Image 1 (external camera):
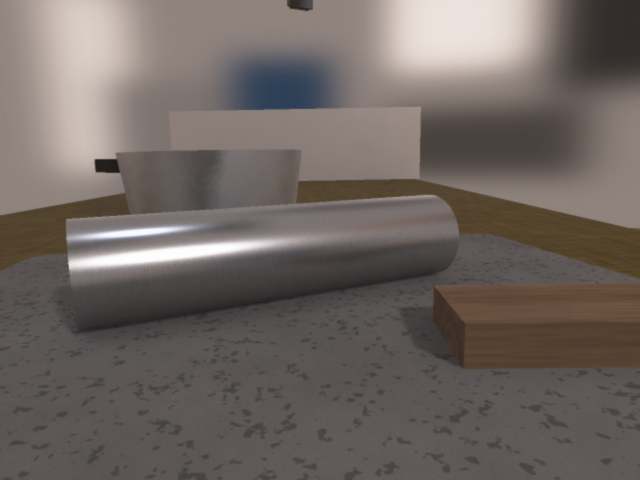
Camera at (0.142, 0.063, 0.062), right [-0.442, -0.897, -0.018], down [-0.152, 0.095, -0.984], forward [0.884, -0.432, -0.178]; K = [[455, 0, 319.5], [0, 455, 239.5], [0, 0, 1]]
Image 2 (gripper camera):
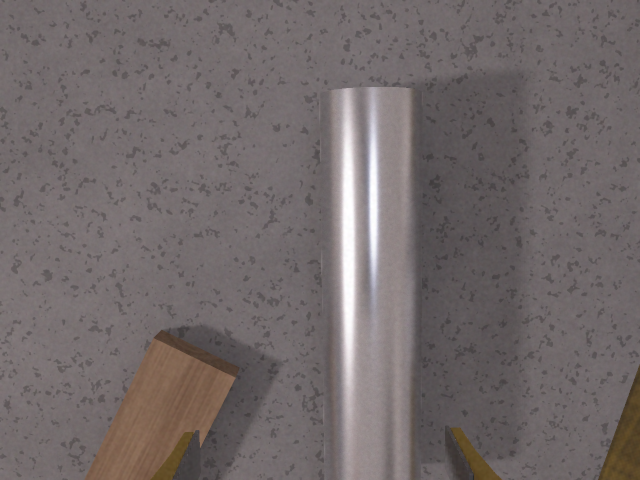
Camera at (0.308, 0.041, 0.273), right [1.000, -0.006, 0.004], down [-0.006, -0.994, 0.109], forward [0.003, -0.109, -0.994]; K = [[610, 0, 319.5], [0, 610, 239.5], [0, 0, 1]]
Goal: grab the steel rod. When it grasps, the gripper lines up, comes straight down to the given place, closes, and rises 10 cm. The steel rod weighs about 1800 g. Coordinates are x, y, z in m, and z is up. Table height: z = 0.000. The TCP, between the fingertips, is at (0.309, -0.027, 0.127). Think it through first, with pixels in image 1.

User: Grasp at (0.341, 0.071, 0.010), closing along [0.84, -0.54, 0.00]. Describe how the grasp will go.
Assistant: Open fingertips: (25, 322) and (123, 275)
Their height above the table: 0.010 m
Way in: clear.
The fingers overlap it by 0.032 m from their tips.
They meet a corner or a slope.
That's too steep for friction to hold.
Answer: It slips out as the fingers close.
